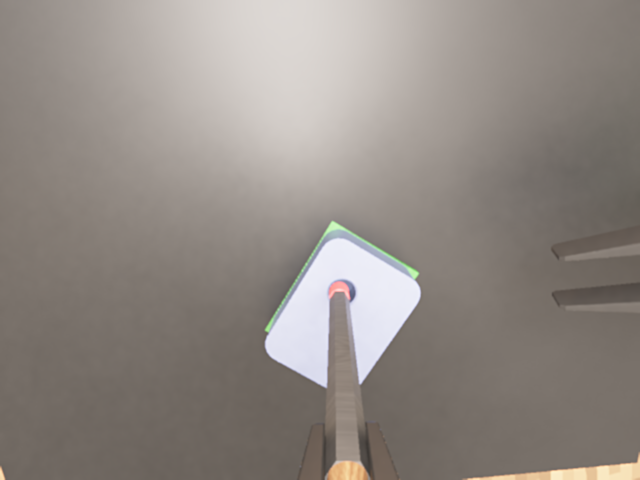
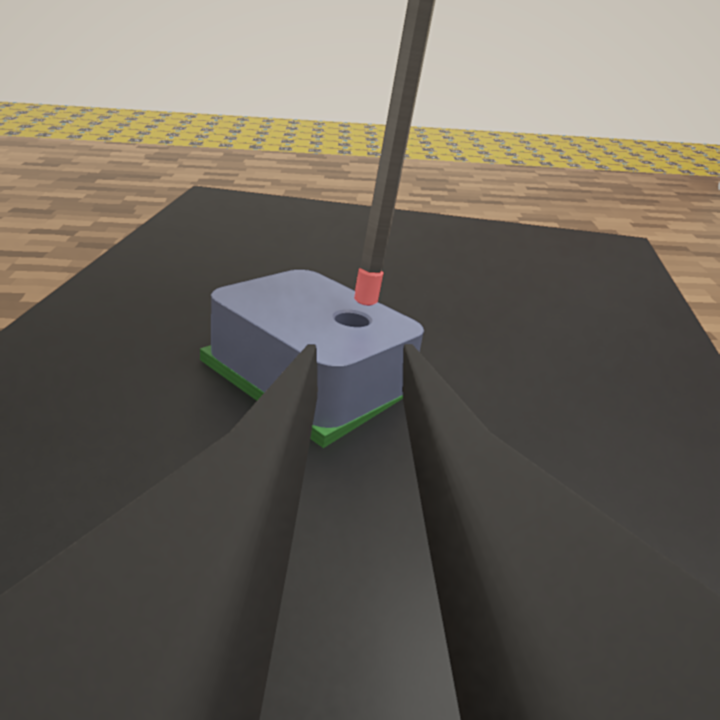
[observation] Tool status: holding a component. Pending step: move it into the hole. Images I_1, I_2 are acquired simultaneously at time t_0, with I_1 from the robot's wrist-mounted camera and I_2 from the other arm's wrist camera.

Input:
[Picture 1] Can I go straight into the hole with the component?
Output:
Not yet. Swing the component's back end 2° away from the camera, pivoting on its leading end. Move the component 4.2 mm away from the camera. Then guide it straight in.
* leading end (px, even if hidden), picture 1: [338, 290]
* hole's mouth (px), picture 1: [342, 293]
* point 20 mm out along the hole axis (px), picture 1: [343, 307]
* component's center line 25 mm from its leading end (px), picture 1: [339, 306]
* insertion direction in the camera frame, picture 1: [0.01, -0.23, 0.97]
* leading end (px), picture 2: [365, 301]
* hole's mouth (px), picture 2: [352, 318]
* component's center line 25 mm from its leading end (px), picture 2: [376, 243]
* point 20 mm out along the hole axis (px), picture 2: [358, 272]
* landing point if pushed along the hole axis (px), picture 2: [362, 318]
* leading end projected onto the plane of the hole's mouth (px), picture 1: [338, 285]
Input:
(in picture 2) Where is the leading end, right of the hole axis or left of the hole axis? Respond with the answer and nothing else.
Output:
right
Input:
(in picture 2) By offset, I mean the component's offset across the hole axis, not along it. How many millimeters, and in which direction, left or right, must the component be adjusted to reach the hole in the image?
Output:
4.3 mm, left
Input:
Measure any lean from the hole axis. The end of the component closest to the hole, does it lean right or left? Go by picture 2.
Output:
It leans left.
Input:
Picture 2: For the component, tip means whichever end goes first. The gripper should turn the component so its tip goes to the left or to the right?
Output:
So the tip goes to the right.
